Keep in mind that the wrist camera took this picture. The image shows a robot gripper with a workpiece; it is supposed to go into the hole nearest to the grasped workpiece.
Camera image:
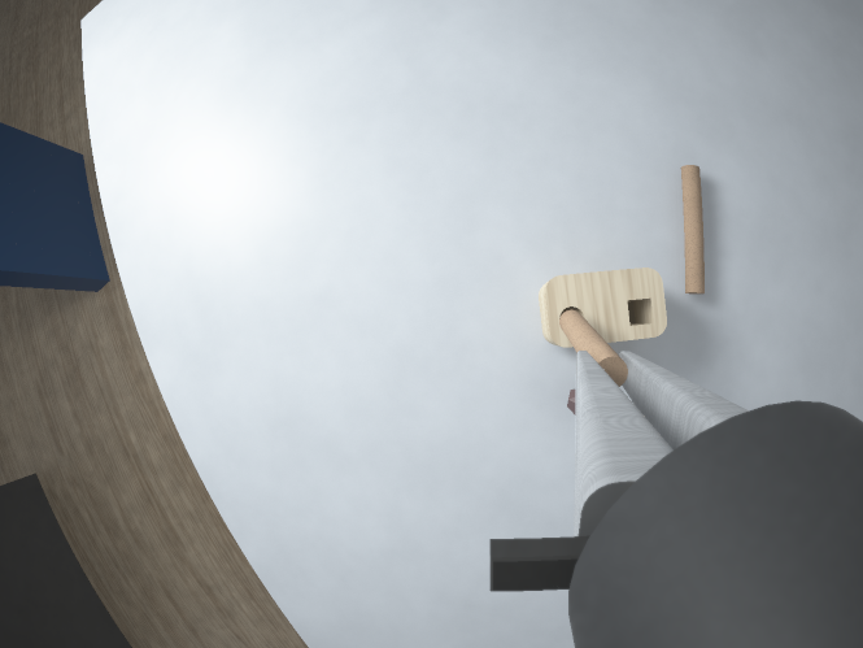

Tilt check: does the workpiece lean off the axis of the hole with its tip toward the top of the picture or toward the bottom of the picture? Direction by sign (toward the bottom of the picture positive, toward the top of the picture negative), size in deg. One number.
-14

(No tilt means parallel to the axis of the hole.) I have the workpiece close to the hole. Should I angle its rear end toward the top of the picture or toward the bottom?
Top

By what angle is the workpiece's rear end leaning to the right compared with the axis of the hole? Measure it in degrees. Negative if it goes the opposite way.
0

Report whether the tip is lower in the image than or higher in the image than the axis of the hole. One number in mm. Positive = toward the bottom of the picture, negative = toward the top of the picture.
+1.4

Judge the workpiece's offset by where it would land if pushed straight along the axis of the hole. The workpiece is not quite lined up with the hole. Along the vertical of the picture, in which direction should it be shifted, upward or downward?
Upward
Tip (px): (571, 321)
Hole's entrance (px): (572, 319)
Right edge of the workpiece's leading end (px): (582, 321)
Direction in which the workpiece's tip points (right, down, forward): [-0.02, -0.30, 0.95]

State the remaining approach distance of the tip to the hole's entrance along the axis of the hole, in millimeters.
Hard to tell when looking along the axis: about 0 to 13 mm. A look from the side would help.
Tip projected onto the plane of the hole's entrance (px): (570, 321)
